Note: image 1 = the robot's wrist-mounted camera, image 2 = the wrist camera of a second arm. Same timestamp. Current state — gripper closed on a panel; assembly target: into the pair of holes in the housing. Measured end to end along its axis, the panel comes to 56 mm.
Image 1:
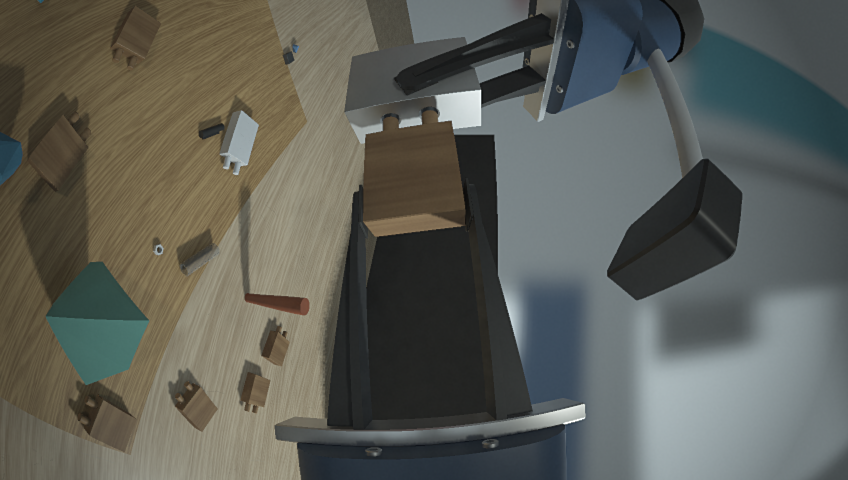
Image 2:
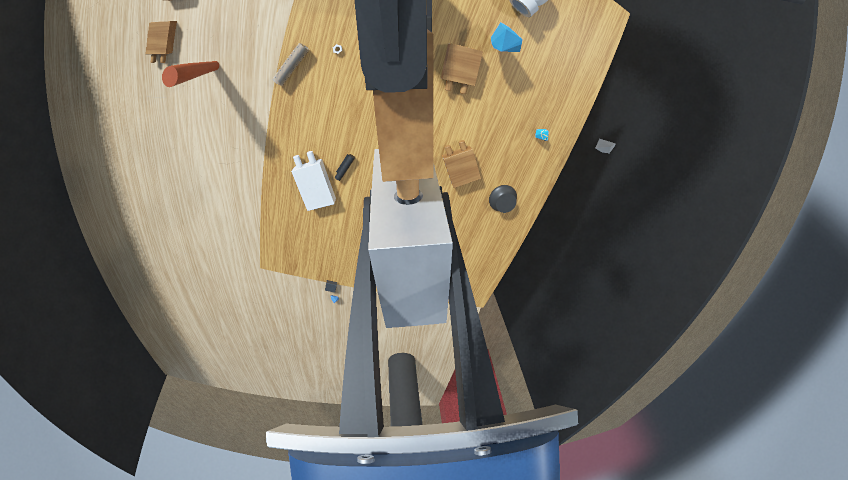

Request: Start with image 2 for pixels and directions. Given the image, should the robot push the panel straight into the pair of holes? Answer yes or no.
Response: Yes. It's lined up and straight, so slide it straight in.
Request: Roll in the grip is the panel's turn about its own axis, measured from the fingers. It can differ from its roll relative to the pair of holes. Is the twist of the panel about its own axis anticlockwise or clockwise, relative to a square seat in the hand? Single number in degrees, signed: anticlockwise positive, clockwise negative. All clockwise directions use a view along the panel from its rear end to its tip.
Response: 8.4
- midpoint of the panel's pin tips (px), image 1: [409, 118]
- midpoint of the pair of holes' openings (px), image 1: [409, 117]
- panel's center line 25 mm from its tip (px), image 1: [412, 159]
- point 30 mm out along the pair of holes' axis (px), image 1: [412, 167]
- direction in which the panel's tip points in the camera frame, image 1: [-0.07, -0.93, 0.36]
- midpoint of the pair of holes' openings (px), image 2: [406, 181]
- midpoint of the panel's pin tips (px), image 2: [406, 180]
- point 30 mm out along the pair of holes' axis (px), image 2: [402, 106]
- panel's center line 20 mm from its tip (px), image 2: [404, 131]
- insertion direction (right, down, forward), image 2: [0.02, 0.71, 0.70]
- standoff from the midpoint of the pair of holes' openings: 1 mm
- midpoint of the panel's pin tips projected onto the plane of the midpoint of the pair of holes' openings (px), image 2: [406, 181]
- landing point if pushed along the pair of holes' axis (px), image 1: [409, 117]
